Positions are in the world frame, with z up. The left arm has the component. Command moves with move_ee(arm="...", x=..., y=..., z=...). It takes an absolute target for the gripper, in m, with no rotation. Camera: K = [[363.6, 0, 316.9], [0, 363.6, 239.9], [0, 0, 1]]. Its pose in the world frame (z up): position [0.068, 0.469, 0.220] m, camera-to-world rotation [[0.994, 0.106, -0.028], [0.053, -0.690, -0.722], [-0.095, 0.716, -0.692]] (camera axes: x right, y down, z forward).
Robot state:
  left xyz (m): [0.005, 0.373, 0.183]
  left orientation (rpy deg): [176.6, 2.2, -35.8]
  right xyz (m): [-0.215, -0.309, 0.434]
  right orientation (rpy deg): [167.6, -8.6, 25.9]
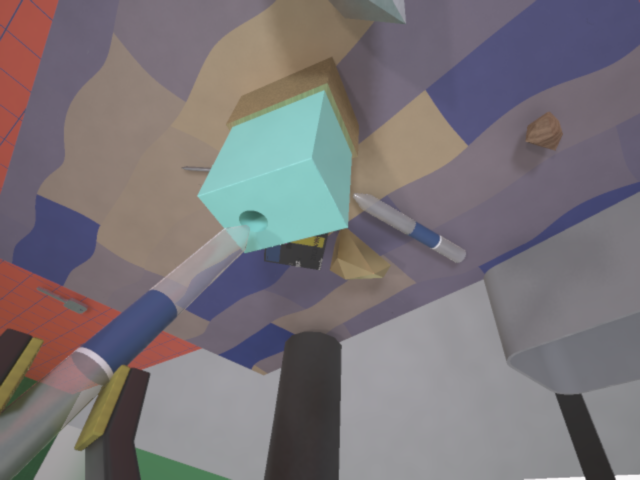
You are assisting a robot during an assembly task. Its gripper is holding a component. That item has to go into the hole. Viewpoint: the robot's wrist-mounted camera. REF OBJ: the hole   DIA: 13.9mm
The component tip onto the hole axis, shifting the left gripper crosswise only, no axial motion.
move_ee(arm="left", x=0.006, y=0.371, z=0.183)
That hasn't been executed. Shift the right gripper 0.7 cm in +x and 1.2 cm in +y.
move_ee(arm="right", x=-0.208, y=-0.297, z=0.434)
